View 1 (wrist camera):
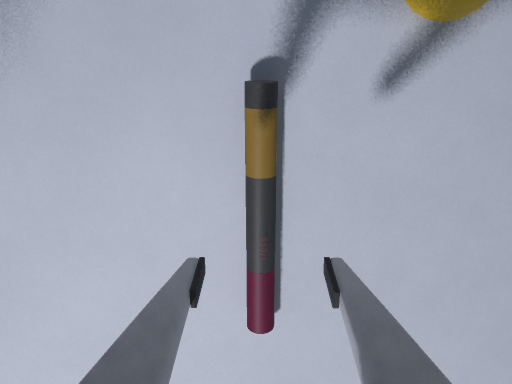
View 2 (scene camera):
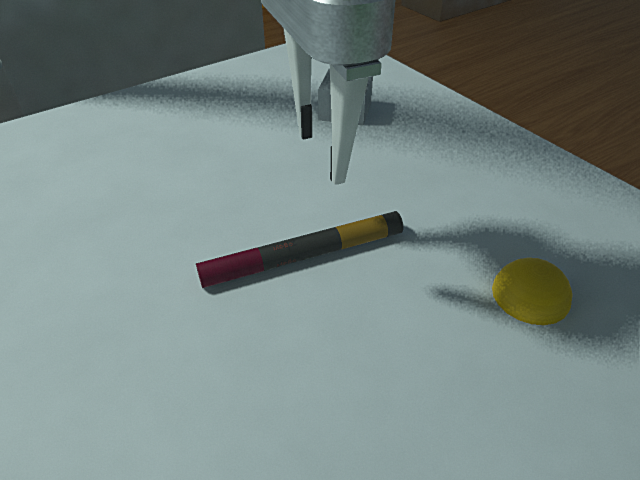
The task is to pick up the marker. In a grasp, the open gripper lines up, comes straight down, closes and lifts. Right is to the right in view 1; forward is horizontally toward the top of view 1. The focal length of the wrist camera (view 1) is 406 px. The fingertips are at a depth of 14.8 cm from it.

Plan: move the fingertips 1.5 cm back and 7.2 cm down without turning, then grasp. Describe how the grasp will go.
It's held firmly, and lifts cleanly.

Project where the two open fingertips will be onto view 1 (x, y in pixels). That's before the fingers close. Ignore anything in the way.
(224, 219) and (303, 219)

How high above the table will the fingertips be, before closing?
0.5 cm

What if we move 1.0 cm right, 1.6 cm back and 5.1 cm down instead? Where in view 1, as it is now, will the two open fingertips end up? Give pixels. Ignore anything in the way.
(240, 240) and (327, 240)

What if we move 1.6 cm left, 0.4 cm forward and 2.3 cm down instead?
(174, 227) and (277, 227)

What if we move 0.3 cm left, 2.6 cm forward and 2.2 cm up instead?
(180, 224) and (328, 224)

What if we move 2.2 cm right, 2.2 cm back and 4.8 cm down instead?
(264, 253) and (351, 253)
